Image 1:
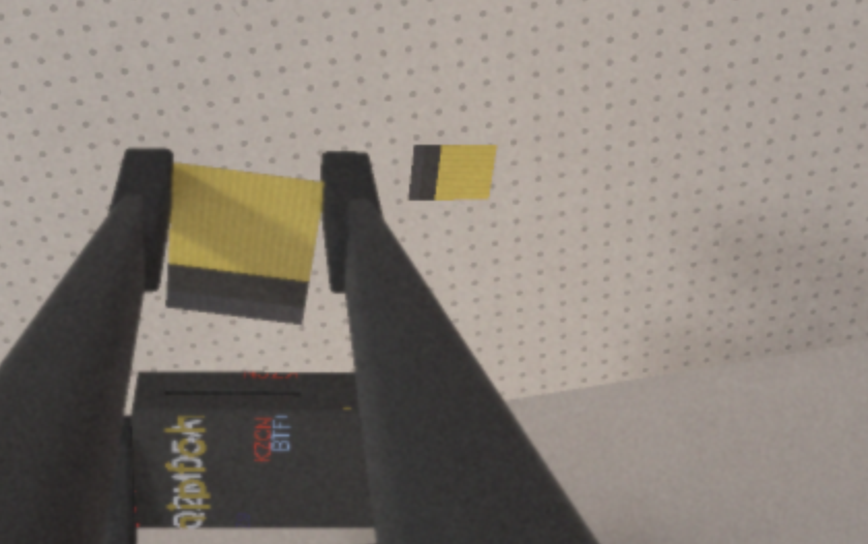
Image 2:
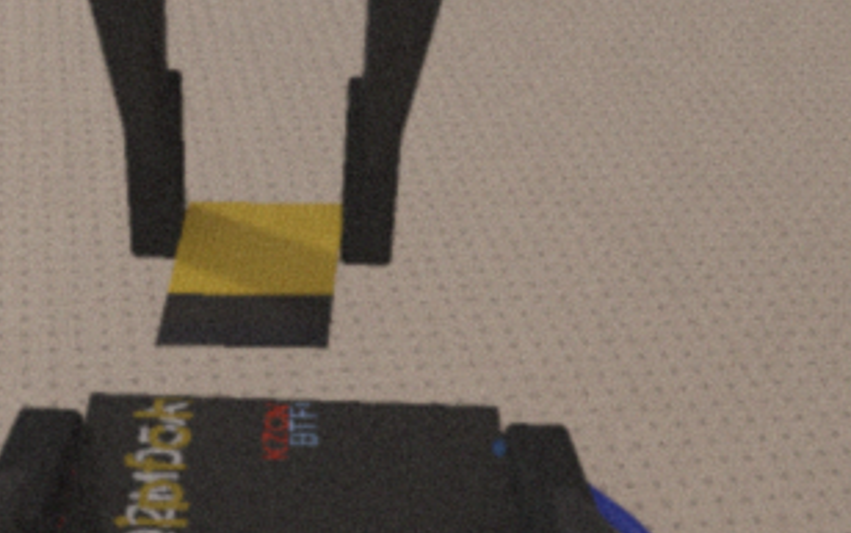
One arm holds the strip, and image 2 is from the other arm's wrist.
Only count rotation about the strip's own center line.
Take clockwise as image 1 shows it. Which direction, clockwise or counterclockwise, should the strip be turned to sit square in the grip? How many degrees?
Counterclockwise, 6°
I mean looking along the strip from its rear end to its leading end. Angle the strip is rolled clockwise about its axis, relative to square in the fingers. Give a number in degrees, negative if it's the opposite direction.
6
